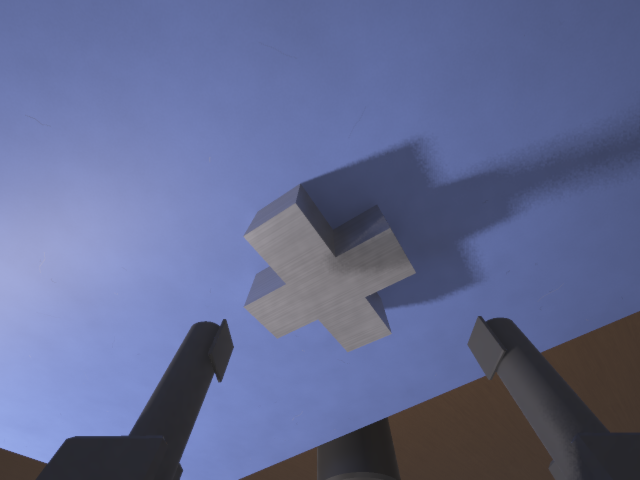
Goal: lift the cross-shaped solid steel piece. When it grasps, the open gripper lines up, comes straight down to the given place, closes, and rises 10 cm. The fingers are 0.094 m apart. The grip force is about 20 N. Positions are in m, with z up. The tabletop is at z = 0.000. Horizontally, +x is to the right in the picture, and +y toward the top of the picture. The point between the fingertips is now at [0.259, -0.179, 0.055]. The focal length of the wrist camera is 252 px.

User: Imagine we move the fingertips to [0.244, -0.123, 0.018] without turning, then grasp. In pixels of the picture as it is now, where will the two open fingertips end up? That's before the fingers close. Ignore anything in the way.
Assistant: [198, 165] and [425, 160]

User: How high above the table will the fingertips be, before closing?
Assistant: 0.018 m

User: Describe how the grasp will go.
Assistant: The fingers miss it, and close on air.

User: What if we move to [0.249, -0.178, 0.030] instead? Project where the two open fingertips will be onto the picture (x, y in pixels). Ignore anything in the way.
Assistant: [225, 288] and [423, 285]

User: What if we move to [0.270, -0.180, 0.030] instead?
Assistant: [270, 292] and [467, 289]

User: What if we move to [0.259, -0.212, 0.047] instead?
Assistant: [247, 368] and [443, 366]

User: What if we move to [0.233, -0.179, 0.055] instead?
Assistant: [163, 333] and [403, 330]
